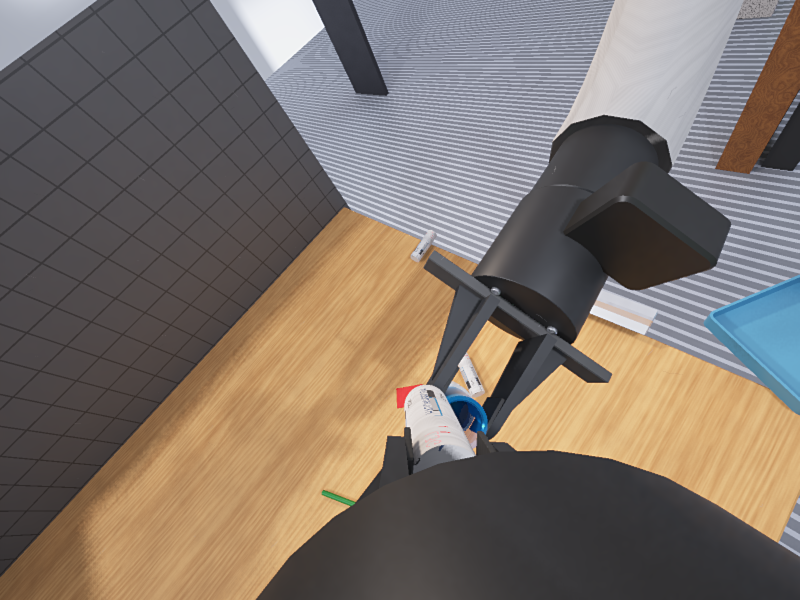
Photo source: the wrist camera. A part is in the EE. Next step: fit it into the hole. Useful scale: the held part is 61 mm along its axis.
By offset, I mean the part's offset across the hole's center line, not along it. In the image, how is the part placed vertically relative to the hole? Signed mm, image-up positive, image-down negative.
+8 mm
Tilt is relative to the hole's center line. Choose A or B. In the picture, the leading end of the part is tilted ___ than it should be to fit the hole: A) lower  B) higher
B
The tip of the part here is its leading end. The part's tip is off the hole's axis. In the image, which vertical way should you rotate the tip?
Down
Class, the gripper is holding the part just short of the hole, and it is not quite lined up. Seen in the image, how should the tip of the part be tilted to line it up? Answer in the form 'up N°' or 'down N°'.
down 6°
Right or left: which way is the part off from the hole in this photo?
It's off to the left.
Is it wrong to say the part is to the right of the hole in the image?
Yes
